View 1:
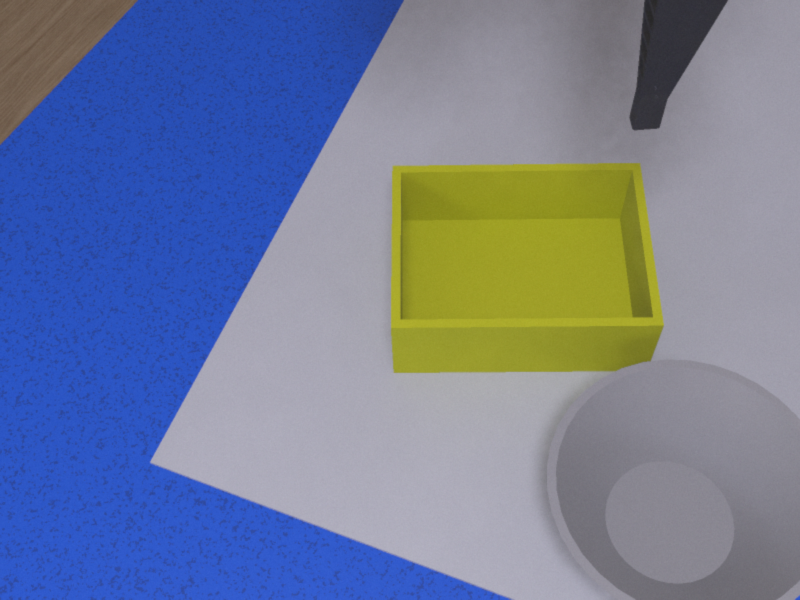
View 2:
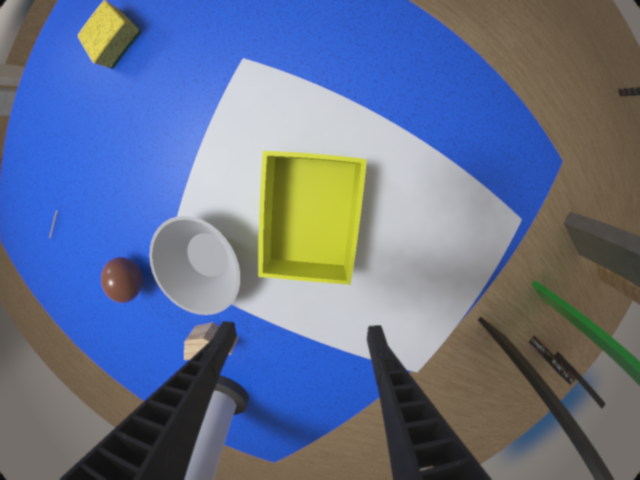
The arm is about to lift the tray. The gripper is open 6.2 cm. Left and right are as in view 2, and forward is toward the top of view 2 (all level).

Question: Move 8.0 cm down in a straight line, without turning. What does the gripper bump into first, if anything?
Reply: Nothing
